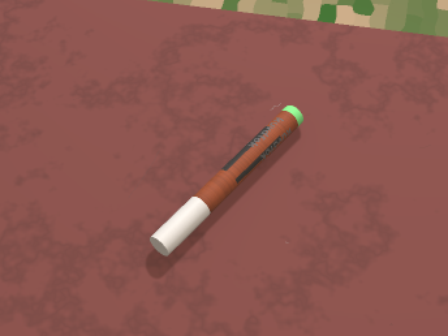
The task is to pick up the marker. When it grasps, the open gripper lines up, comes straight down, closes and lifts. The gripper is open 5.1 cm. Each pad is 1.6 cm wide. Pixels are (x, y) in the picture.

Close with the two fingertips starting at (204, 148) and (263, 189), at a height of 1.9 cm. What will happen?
The fingers miss it, and close on air.
